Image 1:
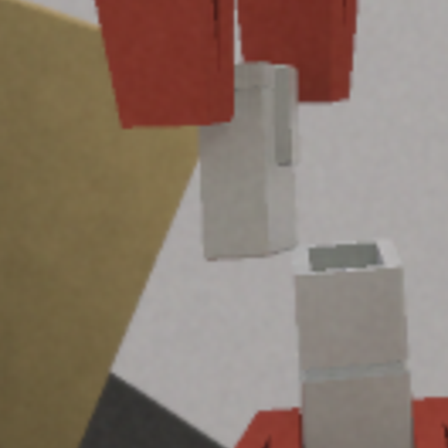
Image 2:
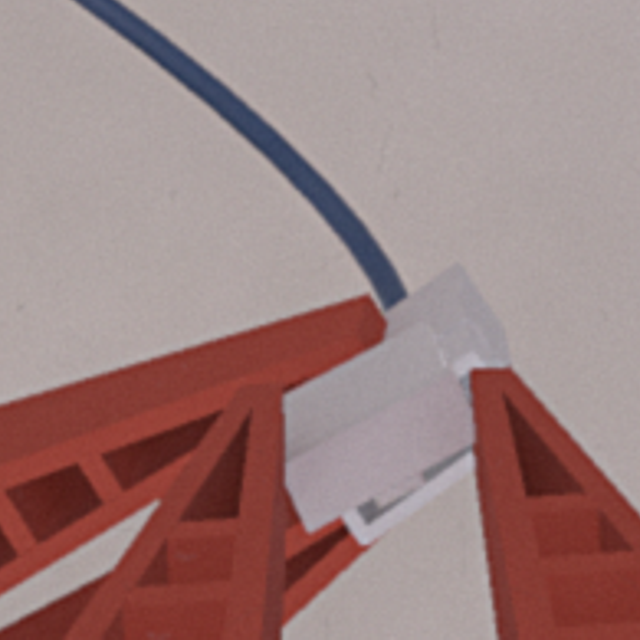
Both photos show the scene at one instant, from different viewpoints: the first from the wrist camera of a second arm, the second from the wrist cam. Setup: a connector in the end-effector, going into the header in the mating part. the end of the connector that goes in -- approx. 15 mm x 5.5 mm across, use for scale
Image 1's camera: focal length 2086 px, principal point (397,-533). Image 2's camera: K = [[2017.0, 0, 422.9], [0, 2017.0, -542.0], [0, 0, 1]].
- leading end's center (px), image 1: (252,254)
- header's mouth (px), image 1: (344,256)
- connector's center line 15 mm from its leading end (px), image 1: (244,71)
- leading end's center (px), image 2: (365,385)
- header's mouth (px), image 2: (418,448)
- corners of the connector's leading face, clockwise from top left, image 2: (278,397), (426,318), (451,373), (304,452)
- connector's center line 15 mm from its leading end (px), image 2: (381,450)
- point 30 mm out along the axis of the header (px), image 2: (434,622)
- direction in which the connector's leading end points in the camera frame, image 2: [-0.12, 0.09, 0.99]
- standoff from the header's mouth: 1 mm
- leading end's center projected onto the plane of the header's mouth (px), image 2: (365,381)
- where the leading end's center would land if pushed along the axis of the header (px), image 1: (253,264)

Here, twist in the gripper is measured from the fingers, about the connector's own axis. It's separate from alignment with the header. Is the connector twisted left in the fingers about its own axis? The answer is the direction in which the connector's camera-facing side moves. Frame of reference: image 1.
no

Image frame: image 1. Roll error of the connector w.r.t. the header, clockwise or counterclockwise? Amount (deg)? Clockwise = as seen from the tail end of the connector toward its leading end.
clockwise, 9°

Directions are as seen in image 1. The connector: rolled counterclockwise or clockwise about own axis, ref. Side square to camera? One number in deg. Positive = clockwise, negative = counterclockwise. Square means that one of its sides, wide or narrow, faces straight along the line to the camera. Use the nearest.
10

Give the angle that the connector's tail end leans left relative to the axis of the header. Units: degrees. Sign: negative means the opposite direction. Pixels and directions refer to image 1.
0

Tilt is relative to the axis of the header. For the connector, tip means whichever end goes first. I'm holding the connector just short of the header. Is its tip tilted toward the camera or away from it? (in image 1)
Toward the camera.

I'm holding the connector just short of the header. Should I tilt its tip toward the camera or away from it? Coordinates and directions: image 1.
Away from the camera.

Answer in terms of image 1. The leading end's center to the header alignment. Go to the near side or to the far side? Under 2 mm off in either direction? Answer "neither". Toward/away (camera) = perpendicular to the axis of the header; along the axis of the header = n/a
neither
